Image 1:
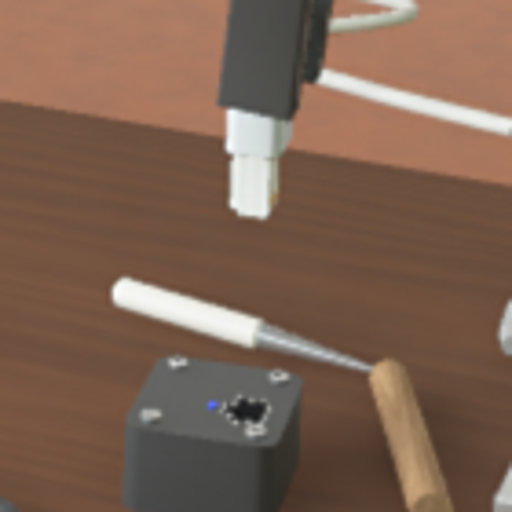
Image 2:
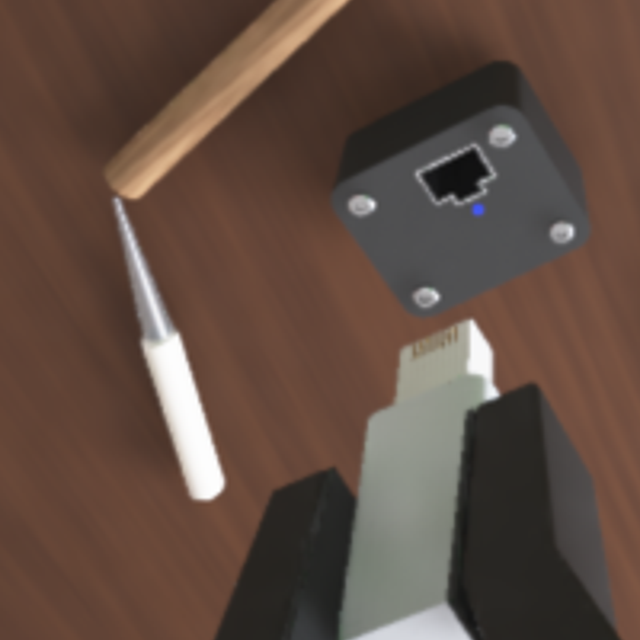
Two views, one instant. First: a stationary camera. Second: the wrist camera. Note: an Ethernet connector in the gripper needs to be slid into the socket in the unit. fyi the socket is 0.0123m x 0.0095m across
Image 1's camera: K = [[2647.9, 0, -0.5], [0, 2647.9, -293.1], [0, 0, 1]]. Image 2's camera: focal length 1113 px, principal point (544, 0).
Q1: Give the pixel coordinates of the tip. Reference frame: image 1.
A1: (257, 207)
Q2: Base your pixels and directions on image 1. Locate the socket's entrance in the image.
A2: (249, 411)
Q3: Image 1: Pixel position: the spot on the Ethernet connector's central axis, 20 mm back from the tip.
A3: (261, 123)
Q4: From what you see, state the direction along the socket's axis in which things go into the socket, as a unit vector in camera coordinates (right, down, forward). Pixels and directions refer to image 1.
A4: [-0.03, 0.98, 0.18]
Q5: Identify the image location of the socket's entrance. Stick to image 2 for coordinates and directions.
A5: (455, 174)
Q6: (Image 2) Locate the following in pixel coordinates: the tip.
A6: (446, 348)
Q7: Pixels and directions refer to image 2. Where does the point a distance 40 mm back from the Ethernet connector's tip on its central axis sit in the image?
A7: (433, 577)
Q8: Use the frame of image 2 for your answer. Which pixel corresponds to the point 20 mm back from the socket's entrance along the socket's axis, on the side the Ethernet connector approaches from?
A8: (452, 234)
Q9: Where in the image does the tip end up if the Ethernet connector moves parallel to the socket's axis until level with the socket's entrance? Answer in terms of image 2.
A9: (455, 177)
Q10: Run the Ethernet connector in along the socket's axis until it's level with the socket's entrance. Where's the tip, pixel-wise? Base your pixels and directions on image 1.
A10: (247, 410)
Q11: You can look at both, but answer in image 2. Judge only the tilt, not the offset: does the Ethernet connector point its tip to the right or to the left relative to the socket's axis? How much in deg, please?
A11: 0 degrees
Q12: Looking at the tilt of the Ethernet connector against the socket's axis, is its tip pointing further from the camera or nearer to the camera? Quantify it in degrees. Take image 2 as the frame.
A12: 0 degrees
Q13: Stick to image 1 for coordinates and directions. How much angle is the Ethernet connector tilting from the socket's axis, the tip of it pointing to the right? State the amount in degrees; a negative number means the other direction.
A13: 0
